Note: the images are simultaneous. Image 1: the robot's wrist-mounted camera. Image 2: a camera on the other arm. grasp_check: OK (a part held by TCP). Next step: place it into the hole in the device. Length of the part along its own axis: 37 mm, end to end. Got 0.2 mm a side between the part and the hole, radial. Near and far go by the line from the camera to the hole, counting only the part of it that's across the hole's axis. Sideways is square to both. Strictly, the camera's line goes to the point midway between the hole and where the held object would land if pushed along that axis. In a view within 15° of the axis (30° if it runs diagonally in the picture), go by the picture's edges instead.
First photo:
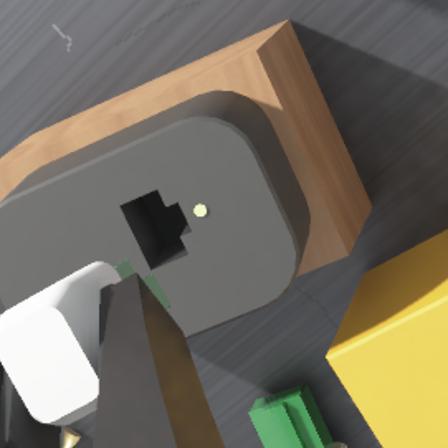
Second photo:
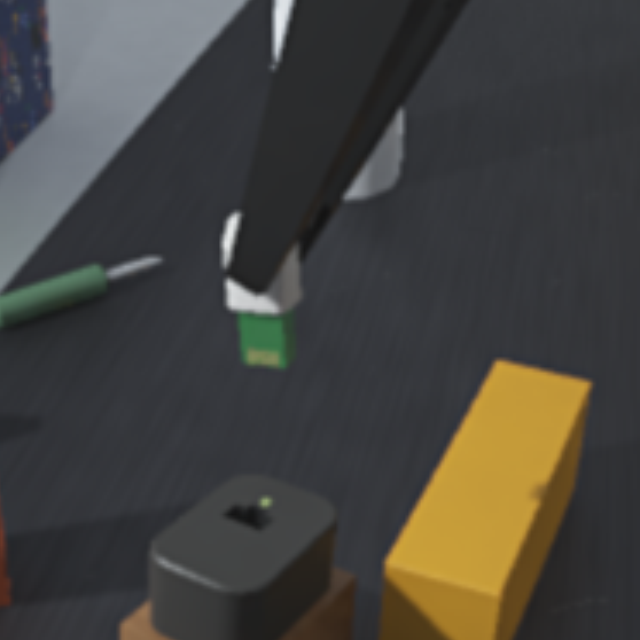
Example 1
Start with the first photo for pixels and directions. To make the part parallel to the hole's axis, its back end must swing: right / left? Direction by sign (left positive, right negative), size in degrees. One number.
-7

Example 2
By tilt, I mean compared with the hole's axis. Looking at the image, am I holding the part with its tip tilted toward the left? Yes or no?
No

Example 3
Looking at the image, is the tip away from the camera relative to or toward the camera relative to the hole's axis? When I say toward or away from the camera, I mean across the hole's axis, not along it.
toward

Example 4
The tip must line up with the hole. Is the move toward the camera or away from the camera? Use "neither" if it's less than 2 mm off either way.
away

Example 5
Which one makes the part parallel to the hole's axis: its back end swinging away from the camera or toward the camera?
away

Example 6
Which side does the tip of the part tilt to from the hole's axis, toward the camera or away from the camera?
away

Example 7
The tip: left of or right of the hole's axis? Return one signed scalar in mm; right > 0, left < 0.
2.9

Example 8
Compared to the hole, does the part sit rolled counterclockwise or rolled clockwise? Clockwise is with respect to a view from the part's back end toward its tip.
counterclockwise
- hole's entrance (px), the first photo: (154, 230)
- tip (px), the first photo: (128, 307)
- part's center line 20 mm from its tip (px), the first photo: (88, 335)
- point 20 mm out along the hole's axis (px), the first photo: (131, 265)
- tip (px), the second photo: (269, 361)
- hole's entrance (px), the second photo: (248, 517)
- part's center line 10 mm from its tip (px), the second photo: (266, 323)
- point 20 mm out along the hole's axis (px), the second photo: (252, 452)
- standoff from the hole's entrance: 44.4 mm
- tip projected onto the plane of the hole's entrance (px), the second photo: (258, 510)
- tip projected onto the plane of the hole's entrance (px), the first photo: (178, 223)

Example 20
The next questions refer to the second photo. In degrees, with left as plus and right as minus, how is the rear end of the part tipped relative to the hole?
+8°
